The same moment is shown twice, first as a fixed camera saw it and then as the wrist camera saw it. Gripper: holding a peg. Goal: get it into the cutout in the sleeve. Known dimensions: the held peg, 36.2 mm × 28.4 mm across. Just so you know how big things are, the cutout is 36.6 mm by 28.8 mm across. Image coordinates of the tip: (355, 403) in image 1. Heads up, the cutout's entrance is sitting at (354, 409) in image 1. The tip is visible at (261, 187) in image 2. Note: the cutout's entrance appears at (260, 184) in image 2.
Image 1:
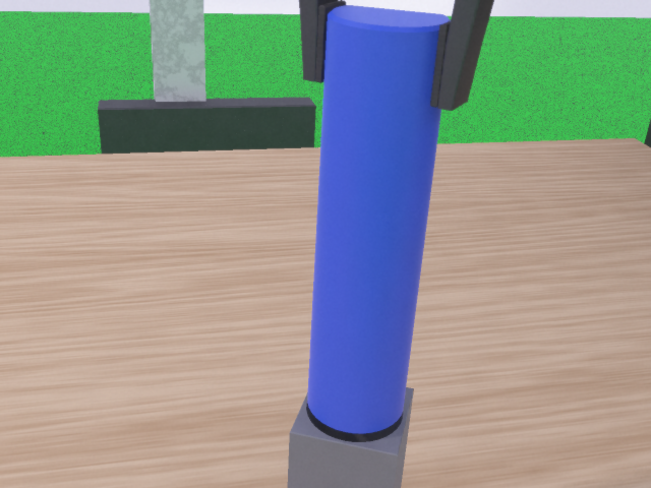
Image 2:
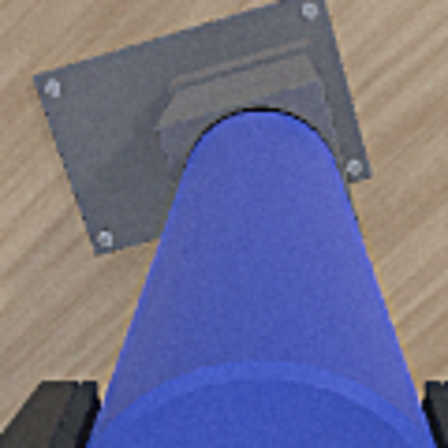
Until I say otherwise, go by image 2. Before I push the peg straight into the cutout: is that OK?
Yes. It's lined up and straight, so slide it straight in.
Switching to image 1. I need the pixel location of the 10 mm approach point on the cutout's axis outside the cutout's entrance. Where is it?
(356, 387)
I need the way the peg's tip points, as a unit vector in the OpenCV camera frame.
[-0.05, 0.88, 0.47]
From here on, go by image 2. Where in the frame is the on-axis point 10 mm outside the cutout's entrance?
(261, 194)
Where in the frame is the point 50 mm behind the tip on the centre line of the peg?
(261, 251)
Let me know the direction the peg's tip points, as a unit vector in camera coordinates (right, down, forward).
[0.00, -0.27, 0.96]
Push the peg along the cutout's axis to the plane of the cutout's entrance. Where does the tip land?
(261, 185)
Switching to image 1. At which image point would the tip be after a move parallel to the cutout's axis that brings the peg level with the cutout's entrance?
(354, 408)
